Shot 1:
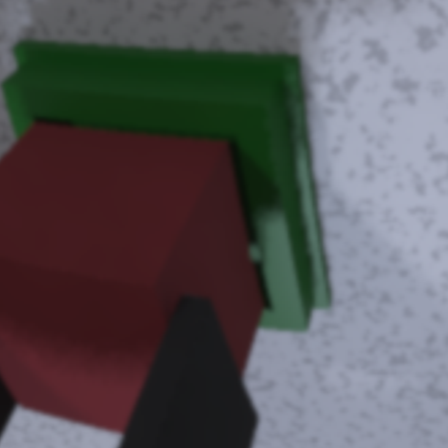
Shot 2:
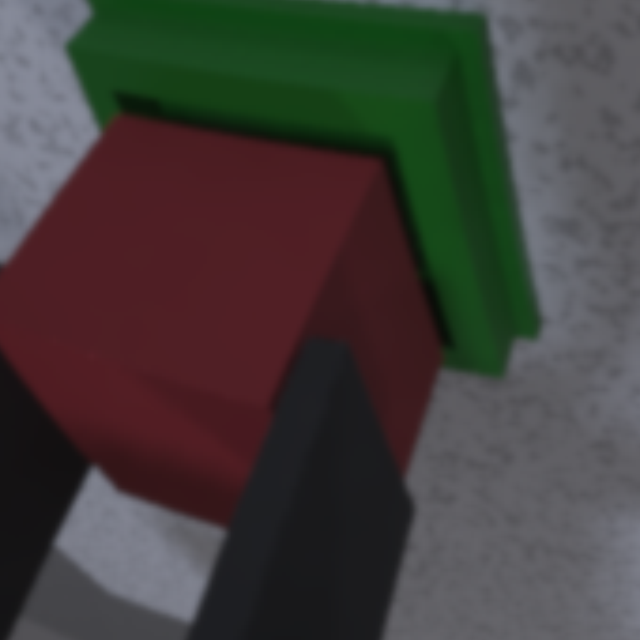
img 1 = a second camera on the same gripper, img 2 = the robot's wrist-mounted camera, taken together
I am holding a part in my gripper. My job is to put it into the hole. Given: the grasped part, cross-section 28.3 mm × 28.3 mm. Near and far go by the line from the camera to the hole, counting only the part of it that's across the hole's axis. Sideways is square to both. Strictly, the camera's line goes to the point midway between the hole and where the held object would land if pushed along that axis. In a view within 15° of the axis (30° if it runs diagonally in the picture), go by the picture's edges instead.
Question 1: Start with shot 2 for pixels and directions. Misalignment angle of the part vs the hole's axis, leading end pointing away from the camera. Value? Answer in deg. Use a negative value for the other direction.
0
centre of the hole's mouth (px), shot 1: [152, 220]
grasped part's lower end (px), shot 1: [147, 222]
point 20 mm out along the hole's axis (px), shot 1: [95, 325]
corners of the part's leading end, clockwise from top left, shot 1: [33, 122], [227, 141], [264, 309], [89, 284]
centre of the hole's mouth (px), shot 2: [284, 231]
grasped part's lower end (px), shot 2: [281, 246]
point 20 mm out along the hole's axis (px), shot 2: [201, 397]
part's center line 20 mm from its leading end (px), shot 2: [197, 414]
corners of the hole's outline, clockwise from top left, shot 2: [111, 89], [393, 136], [456, 350], [208, 299]
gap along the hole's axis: 1 mm
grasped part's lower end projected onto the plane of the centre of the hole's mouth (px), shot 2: [286, 236]
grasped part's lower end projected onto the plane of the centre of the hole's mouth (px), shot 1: [151, 216]
